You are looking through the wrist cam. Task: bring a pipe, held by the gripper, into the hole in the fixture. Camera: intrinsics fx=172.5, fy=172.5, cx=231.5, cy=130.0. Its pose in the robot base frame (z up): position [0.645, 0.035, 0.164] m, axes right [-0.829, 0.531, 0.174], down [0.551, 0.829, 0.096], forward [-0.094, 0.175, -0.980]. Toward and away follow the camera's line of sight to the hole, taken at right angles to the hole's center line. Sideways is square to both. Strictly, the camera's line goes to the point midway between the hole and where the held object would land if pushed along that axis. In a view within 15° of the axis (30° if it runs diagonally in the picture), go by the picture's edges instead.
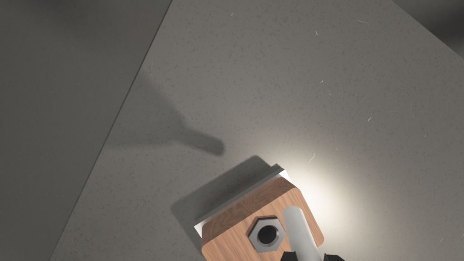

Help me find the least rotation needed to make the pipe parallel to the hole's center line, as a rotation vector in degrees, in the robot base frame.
[1, -19, 0]

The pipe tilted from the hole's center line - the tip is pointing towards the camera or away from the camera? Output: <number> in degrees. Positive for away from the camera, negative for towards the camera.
-1

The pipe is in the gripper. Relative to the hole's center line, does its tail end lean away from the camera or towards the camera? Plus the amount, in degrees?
1° away

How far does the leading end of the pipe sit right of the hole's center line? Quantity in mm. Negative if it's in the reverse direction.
24.8

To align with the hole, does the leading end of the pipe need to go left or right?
Left

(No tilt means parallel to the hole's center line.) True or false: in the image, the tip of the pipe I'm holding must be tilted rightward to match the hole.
False

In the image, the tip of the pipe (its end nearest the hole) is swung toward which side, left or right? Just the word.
right

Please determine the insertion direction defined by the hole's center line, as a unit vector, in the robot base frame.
[0.00, 0.00, -1.00]

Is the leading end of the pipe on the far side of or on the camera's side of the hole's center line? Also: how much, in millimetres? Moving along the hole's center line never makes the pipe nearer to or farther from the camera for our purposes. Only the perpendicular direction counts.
20.7 mm to the camera's side

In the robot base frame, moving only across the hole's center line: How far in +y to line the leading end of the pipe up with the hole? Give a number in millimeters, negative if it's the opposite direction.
21.2
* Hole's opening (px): (268, 236)
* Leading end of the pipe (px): (292, 214)
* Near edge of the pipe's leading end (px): (287, 206)
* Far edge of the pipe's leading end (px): (297, 221)
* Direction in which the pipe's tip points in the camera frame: [0.10, -0.29, 0.95]
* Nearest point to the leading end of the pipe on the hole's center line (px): (279, 256)
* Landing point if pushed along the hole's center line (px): (279, 199)
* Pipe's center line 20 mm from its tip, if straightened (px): (310, 233)
